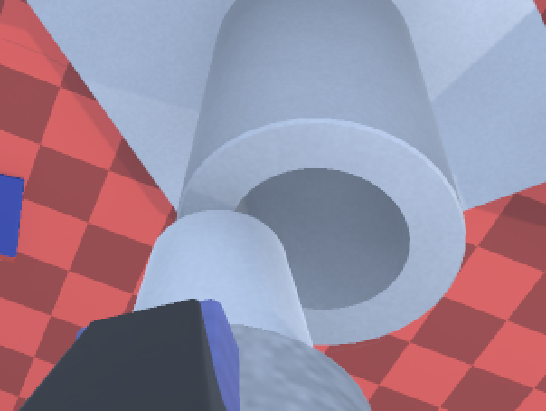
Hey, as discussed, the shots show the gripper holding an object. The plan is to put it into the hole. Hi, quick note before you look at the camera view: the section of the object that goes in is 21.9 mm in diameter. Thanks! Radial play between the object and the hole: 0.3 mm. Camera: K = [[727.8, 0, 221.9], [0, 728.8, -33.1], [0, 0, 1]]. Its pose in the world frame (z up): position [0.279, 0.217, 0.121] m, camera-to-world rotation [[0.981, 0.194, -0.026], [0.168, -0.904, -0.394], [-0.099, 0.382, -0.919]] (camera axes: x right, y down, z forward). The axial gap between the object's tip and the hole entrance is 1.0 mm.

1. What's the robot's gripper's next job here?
Tilt the object's tail end 6 degrees left, pivoting on its tip. Move the object 12.3 mm right and 4.2 mm toward the camera. Then guide it straight in.
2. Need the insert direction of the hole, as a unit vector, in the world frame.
[0.00, 0.00, -1.00]
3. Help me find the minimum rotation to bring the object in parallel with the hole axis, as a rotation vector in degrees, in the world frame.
[2, -5, 0]
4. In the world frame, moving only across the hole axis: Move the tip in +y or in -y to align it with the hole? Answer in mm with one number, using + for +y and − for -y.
6.0
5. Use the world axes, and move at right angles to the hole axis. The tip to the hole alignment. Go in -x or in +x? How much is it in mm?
+x, 11.5 mm
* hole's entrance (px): [317, 242]
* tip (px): [218, 264]
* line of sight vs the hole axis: 43 degrees
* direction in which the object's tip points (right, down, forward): [0.00, -0.37, 0.93]
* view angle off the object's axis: 44 degrees
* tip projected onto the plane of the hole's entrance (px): [219, 259]
